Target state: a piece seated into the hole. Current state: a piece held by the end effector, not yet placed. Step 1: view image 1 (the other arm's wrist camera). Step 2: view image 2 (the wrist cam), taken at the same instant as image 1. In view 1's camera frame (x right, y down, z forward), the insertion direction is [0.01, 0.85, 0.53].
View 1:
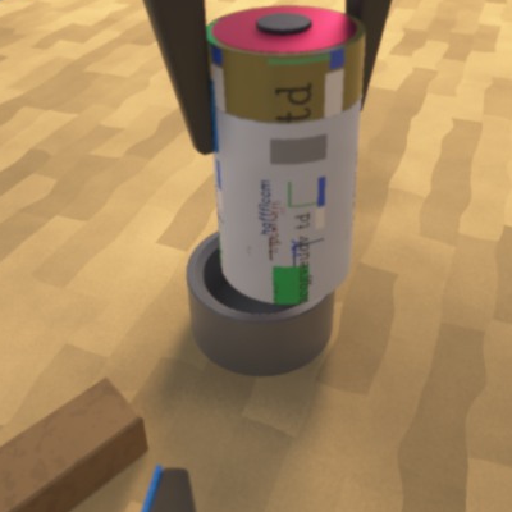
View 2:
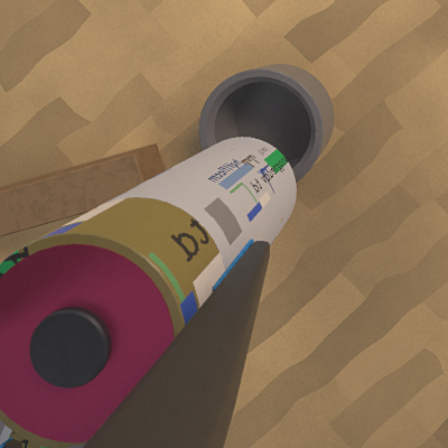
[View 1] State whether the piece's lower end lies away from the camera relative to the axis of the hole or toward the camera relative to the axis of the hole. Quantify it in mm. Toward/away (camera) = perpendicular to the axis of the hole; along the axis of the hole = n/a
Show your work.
View 1: tip at (285, 259), hole at (261, 265)
View 2: tip at (243, 190), hole at (260, 131)
Let g be the gap along the axis, d the offset away from view 1's camera, and s the offset to the right in view 1
s ≈ 6.6 mm
In view 1 it looks 1.5 mm out along the axis: 0.75 g + 0.67 d - 0.02 s = 1.5
In view 2 it looks 13.6 mm out along the axis: 0.41 g - 0.81 d - 0.41 s = 13.6
Solving: g = 13.9 mm, d = -13.1 mm
So: toward, 13.1 mm

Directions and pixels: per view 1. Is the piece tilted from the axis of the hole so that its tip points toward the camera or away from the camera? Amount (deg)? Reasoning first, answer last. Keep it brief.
Tip at (285, 259)
50 mm back along its center line: (284, 76)
If it were straight, that would be at (287, 79)
The difference has a component of 2.9 px away from the camera
At about 1.95 px/mm, that's 2.9 / 1.95 = 1.5 mm
Its tail end leans asin(1.5 / 50) = 2° that way, so its tip points toward the camera
So: toward, 2°

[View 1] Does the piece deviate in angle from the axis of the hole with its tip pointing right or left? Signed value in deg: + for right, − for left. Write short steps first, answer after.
Tip at (285, 259)
50 mm back along its center line: (284, 76)
If it were straight, that would be at (287, 79)
The difference has a component of 3.5 px left
At about 4.7 px/mm, that's 3.5 / 4.7 = 0.7 mm
Its tail end leans asin(0.7 / 50) = 1° that way, so its tip points right
So: 1

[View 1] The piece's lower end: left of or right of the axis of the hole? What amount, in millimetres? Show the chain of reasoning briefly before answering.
Tip at (285, 259), hole at (261, 265)
Gap along the axis ≈ 13.8 mm
Pushed straight in, it lands at (285, 298)
Its miss has a component of 23.7 px right
Scale that way ≈ 3.62 px/mm
Offset = 23.7 / 3.62 = 6.5 mm
So: right, 6.5 mm
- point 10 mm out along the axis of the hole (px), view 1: (260, 238)
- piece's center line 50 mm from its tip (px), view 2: (127, 295)
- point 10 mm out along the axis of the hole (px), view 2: (248, 139)
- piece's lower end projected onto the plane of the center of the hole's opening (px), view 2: (259, 173)
